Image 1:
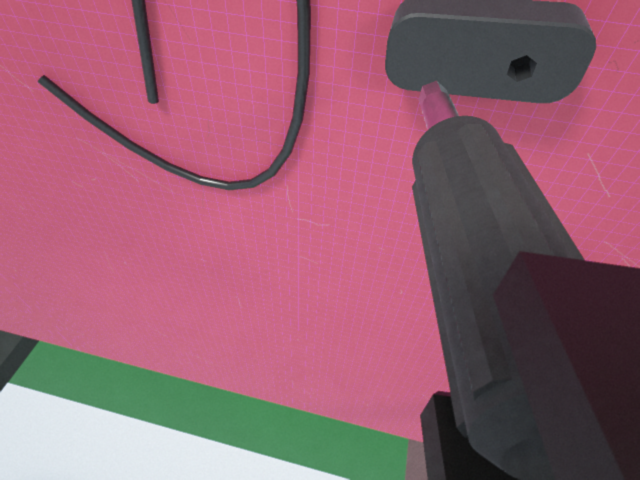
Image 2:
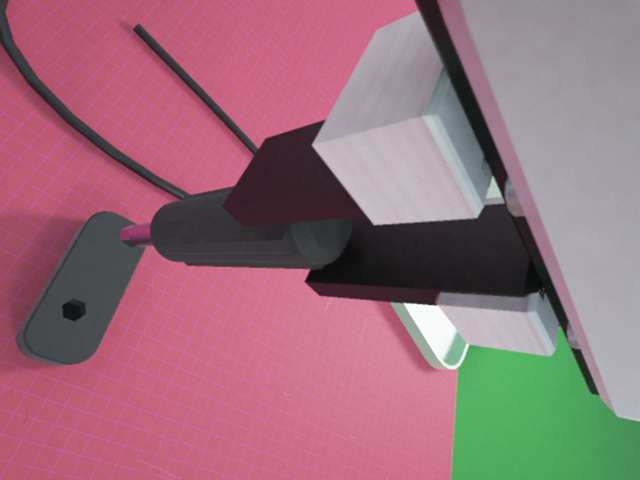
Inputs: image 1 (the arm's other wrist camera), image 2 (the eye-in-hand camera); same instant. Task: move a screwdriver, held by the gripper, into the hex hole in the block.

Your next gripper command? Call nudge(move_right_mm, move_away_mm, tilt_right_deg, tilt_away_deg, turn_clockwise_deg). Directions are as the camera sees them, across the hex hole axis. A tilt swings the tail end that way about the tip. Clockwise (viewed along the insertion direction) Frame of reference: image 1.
nudge(28.4, 10.1, -12, 6, -7)
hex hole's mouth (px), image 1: (521, 68)
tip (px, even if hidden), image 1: (432, 94)
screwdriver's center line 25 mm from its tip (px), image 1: (444, 127)
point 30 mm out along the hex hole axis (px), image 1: (529, 114)
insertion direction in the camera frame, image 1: [0.23, -0.74, 0.63]
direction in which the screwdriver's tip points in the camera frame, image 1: [0.07, -0.65, 0.76]
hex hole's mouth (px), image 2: (74, 309)
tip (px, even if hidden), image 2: (129, 236)
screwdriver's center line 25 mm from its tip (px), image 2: (157, 233)
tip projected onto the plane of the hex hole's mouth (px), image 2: (110, 250)
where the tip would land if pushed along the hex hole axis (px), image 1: (436, 57)
